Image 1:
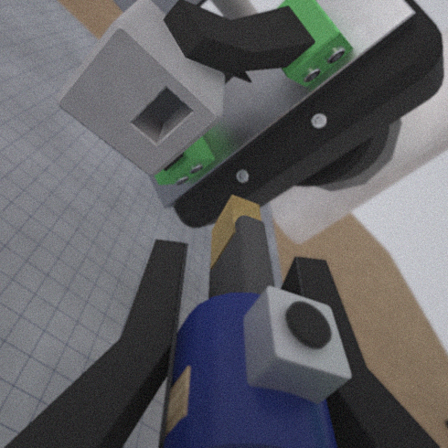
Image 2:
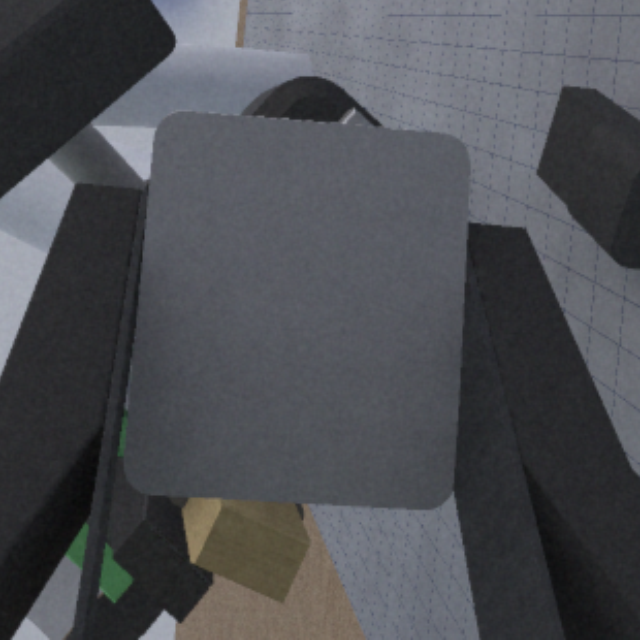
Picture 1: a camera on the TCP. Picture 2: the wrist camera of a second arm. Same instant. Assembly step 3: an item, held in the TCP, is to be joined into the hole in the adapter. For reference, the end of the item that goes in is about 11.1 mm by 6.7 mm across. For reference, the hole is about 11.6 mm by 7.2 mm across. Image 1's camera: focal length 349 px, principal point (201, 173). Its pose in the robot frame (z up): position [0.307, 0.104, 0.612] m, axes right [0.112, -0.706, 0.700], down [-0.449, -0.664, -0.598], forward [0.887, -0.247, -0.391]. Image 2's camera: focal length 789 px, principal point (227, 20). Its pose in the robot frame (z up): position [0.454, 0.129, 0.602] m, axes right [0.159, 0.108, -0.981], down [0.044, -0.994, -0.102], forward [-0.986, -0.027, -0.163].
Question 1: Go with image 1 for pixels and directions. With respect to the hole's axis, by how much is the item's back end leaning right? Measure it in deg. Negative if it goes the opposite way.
1.1

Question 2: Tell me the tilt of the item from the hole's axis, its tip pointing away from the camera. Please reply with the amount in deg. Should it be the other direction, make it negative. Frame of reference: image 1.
5.3

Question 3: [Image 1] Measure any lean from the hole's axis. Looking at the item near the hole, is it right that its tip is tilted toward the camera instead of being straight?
No

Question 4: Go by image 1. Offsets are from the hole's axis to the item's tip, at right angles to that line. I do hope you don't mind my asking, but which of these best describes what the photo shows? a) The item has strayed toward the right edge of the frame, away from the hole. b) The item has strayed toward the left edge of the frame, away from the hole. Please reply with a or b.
a

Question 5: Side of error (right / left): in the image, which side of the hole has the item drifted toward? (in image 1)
Right

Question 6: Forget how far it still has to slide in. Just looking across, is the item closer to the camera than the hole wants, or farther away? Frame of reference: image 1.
farther away

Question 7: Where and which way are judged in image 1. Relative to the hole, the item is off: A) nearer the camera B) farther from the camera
B

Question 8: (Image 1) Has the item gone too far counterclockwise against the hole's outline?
Yes

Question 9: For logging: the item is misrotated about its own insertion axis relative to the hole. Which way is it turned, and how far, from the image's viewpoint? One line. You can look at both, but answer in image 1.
counterclockwise 22.1 degrees

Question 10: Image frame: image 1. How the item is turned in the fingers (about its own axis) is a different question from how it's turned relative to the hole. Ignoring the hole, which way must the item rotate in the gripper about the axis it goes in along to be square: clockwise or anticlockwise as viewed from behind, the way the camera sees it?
anticlockwise

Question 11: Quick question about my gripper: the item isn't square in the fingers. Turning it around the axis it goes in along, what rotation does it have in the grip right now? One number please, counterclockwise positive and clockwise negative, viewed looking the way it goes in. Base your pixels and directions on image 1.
-15.9°
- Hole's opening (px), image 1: (161, 118)
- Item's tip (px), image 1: (234, 216)
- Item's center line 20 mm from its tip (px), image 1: (238, 285)
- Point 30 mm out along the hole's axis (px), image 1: (124, 218)
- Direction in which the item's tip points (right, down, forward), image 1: [0.05, -0.53, 0.85]
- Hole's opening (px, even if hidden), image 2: (242, 299)
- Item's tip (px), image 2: (252, 554)
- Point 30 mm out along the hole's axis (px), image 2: (223, 247)
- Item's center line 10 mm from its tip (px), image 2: (237, 503)
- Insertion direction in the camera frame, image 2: [0.07, -0.11, -0.99]
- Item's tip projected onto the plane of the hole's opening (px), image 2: (258, 587)
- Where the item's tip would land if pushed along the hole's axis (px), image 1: (234, 200)
